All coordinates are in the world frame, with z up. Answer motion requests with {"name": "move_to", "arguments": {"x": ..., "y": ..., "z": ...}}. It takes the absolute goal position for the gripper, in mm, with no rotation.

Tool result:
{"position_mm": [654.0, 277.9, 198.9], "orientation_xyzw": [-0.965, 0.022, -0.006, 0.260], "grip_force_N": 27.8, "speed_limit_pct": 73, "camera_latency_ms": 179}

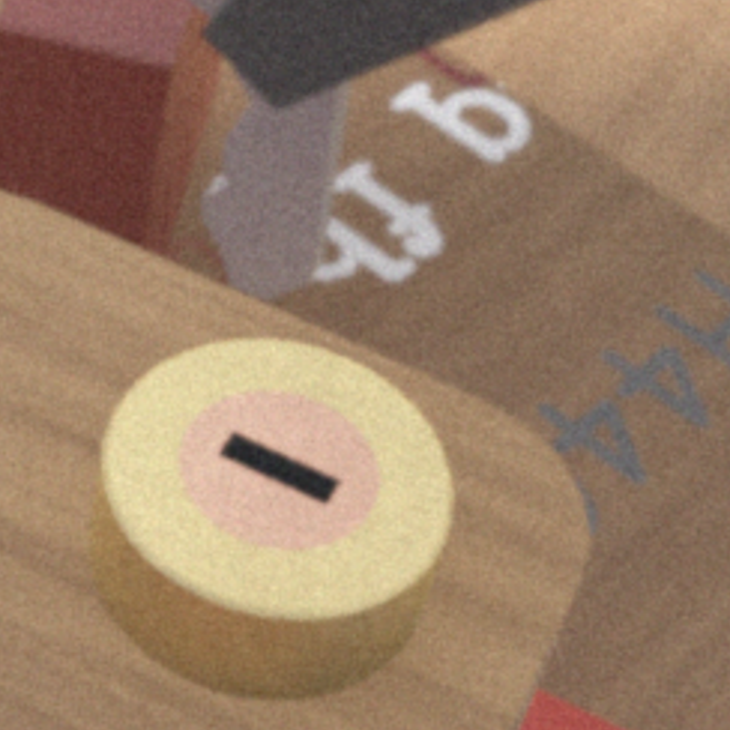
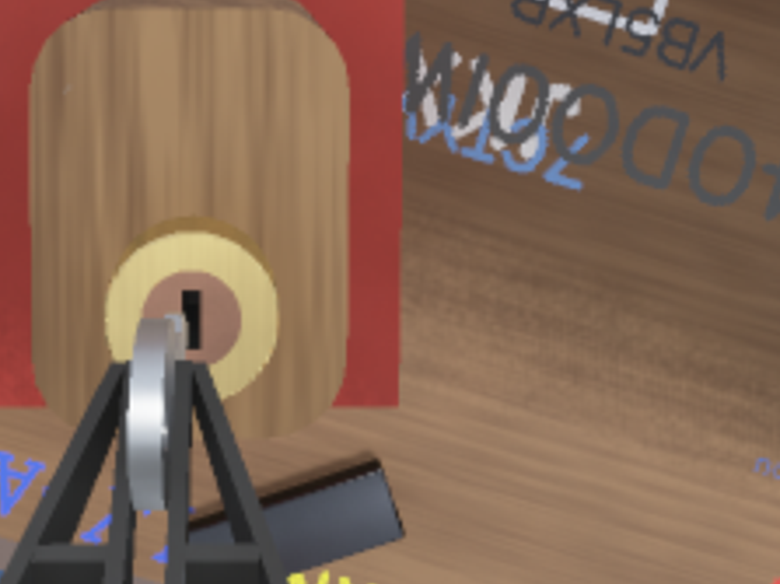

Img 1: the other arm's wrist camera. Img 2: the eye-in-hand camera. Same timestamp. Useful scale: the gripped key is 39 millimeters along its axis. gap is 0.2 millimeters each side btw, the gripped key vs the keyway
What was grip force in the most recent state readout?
27.8 N
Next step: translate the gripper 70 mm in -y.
{"name": "move_to", "arguments": {"x": 654.0, "y": 207.9, "z": 198.9}}
